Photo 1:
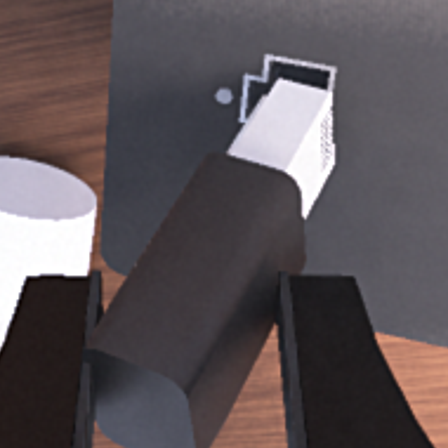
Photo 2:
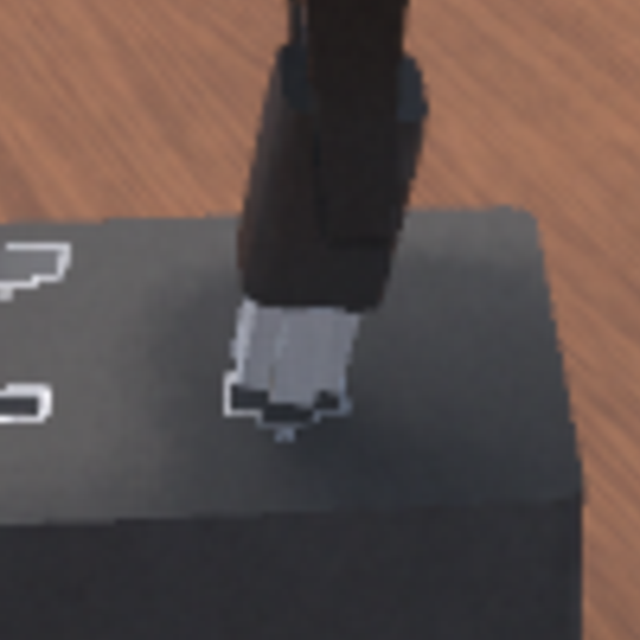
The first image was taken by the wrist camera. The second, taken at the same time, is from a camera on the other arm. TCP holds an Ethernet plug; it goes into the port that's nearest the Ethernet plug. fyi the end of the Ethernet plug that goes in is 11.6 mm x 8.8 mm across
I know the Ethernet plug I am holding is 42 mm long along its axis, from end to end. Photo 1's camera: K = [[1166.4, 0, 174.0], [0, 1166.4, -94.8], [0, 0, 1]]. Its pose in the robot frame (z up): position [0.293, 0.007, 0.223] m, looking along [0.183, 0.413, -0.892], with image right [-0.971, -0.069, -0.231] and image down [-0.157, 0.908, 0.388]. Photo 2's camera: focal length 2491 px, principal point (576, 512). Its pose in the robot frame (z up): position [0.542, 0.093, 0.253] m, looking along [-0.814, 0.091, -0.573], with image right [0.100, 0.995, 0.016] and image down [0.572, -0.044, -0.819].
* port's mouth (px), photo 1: (294, 108)
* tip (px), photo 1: (307, 120)
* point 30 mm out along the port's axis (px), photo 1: (252, 272)
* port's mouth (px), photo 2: (286, 393)
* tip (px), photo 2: (286, 370)
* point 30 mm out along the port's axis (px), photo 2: (272, 155)
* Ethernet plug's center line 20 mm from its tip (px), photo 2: (316, 241)
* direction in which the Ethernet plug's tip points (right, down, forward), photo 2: [-0.24, 0.66, 0.71]
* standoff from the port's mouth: 0.19 cm
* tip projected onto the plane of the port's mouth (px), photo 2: (287, 385)
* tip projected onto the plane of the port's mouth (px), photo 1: (309, 111)
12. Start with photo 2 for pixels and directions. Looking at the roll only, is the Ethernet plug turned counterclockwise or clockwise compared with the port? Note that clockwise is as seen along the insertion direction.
counterclockwise
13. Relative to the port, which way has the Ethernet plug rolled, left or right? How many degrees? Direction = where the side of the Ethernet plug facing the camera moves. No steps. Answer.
right, 6°
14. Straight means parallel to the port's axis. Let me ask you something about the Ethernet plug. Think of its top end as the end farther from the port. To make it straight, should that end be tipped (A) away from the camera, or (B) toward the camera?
A
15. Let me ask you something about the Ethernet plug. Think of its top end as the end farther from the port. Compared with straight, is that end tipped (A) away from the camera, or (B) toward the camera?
B
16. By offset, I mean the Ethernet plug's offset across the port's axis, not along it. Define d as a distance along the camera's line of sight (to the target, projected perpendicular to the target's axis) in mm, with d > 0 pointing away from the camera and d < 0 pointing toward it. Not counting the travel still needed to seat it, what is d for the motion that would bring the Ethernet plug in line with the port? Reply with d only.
-1.9
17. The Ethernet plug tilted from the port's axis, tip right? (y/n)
no
